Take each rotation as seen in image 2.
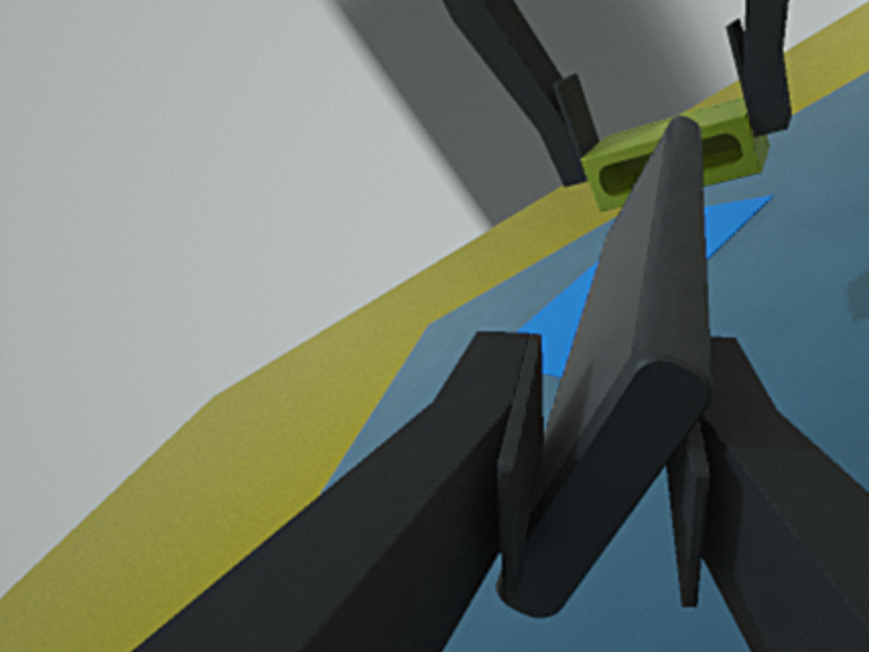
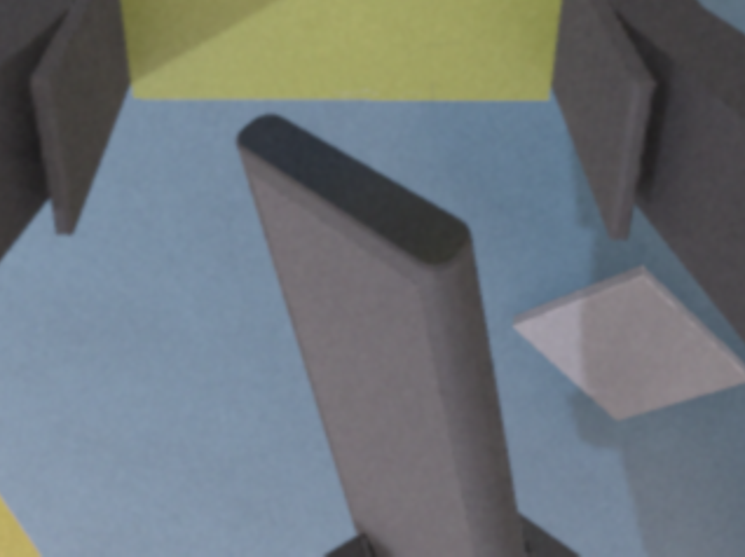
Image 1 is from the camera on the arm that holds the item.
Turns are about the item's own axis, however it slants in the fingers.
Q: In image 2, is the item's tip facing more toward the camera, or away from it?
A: toward
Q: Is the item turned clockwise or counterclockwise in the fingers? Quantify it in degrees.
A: counterclockwise, 26°
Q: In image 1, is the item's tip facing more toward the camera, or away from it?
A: away
